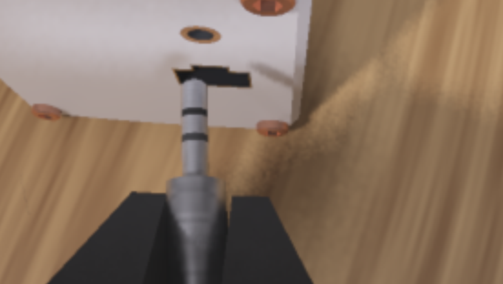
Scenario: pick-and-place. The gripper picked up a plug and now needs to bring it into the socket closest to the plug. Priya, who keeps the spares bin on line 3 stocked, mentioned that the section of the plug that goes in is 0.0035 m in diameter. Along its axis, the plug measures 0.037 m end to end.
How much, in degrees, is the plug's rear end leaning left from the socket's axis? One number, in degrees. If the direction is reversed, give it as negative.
-5
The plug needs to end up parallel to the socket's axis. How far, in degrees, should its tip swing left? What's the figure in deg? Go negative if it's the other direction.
-5
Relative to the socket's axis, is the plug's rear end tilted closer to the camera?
yes
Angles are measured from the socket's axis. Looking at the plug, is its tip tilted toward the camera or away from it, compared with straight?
away
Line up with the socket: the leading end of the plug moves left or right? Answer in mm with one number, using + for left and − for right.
-0.2
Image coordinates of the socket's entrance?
(200, 34)
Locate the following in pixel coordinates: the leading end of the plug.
(194, 83)
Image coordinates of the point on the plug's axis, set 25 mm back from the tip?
(198, 268)
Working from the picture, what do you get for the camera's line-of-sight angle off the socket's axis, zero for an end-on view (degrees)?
66°
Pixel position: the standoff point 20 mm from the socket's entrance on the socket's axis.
(187, 173)
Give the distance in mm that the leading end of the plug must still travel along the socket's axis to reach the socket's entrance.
7.5 mm
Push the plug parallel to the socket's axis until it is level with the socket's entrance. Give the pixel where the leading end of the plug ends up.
(199, 33)
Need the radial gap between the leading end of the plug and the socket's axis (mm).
0.5 mm
